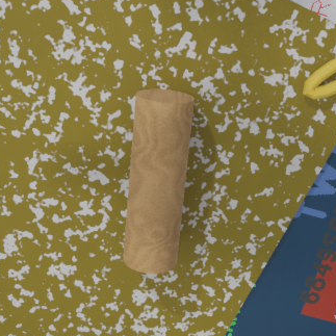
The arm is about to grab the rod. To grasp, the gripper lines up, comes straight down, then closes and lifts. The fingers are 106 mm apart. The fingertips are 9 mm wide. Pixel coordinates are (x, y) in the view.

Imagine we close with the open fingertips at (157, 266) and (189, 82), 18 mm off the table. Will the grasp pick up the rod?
Yes.
